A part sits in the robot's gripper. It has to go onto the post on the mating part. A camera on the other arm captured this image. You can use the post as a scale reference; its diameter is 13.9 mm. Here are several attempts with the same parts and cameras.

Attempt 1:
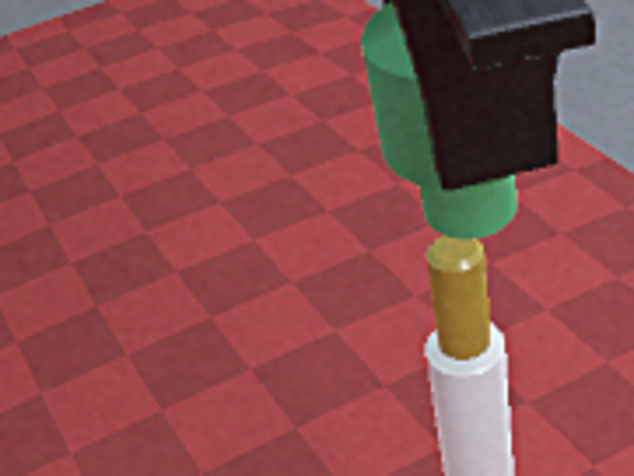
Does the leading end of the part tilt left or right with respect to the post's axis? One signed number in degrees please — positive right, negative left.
1
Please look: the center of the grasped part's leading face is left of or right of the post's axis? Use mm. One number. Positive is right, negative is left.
5
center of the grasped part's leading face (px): (470, 207)
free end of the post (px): (454, 247)

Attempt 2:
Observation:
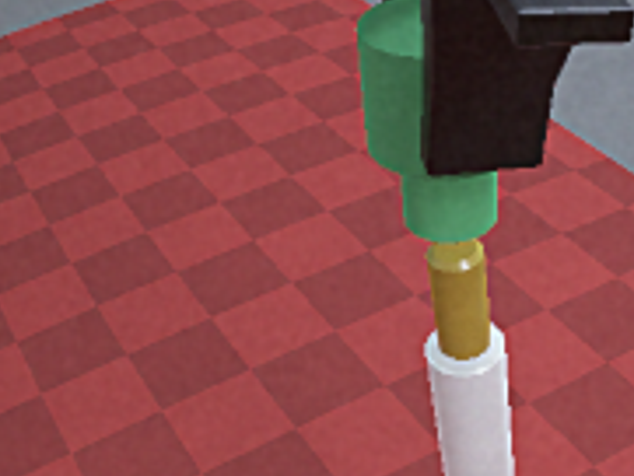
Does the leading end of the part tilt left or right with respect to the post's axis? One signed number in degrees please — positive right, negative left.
-3
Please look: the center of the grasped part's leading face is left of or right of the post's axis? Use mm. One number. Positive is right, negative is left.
0
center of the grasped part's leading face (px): (450, 216)
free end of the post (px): (454, 247)

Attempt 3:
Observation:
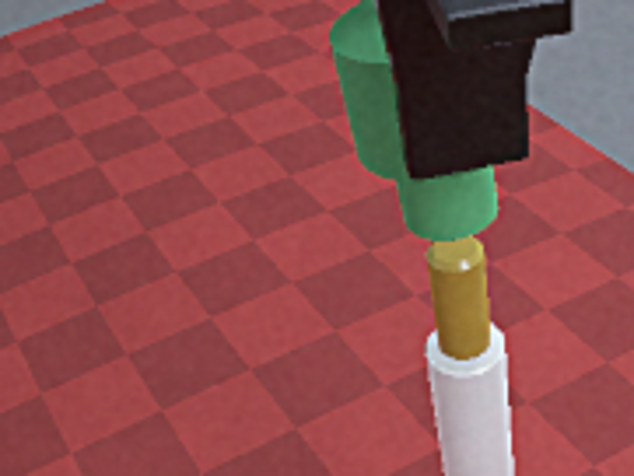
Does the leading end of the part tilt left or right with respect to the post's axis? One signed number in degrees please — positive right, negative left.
4
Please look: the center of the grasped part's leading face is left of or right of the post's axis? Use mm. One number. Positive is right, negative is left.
0
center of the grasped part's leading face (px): (451, 212)
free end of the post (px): (454, 247)

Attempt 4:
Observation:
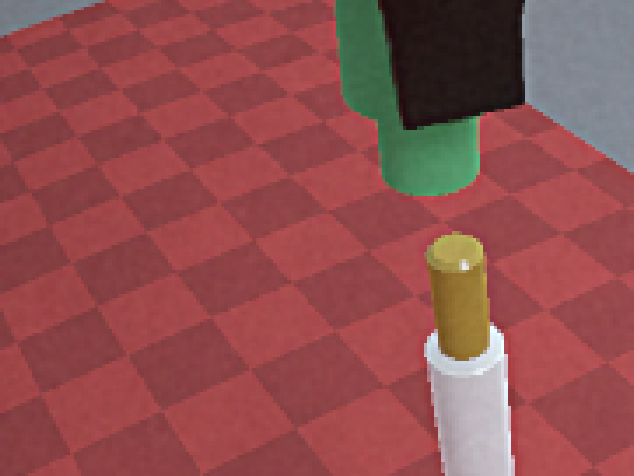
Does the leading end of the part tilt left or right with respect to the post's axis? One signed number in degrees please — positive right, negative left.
-3
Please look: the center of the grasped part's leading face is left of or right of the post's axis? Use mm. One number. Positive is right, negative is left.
-4
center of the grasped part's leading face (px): (429, 170)
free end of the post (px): (454, 247)

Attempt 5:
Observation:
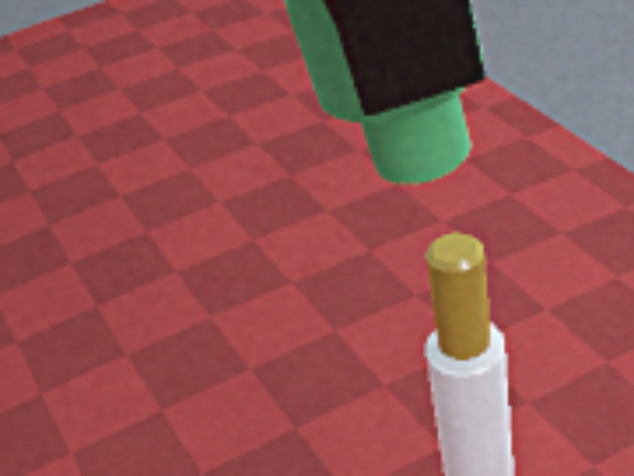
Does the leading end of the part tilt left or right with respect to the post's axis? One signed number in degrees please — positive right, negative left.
8
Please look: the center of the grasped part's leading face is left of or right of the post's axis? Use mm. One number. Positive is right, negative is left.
-5
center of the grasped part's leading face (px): (422, 155)
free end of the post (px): (454, 247)

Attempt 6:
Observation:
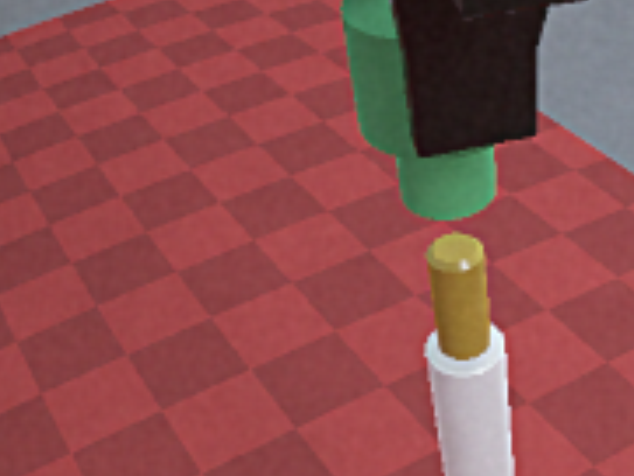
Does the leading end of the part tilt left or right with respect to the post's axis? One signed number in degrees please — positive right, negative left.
0
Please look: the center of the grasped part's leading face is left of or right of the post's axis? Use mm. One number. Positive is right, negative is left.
0
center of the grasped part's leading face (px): (448, 191)
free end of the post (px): (454, 247)

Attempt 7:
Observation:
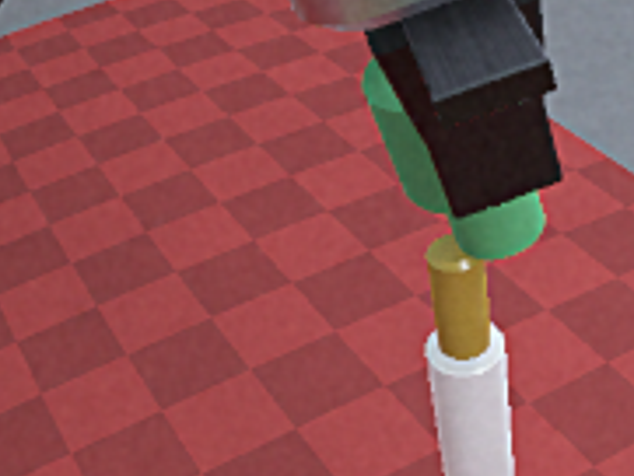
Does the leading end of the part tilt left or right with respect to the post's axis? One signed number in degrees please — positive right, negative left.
11
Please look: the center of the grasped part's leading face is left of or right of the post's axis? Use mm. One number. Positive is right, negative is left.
11
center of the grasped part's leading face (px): (500, 228)
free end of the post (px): (454, 247)

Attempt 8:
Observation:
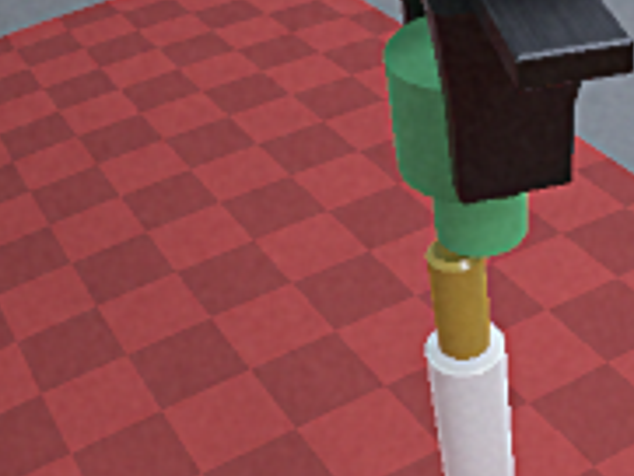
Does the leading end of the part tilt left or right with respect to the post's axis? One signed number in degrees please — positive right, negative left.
-1
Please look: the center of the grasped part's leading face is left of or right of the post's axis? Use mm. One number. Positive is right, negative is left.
7
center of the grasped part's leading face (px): (481, 228)
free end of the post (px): (454, 247)
